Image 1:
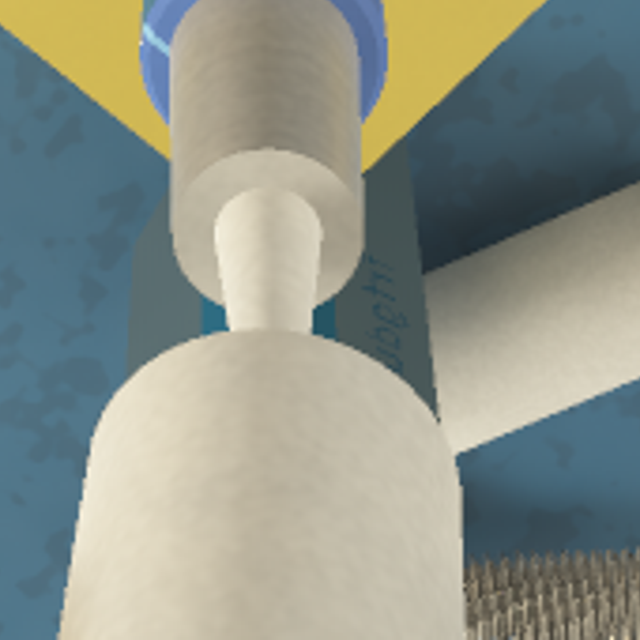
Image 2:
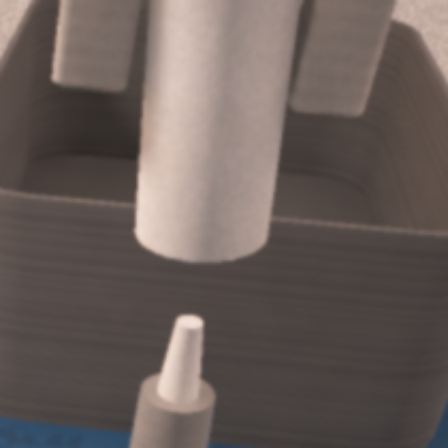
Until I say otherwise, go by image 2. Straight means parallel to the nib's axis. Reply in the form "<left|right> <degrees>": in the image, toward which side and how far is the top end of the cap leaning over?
left 4

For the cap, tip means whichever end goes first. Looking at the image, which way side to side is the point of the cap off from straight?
Right

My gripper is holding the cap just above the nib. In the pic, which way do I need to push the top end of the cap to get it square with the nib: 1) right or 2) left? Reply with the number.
1

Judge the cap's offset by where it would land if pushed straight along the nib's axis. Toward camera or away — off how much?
3 mm away from the camera.

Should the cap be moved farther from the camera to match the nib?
No

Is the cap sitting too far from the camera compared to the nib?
Yes
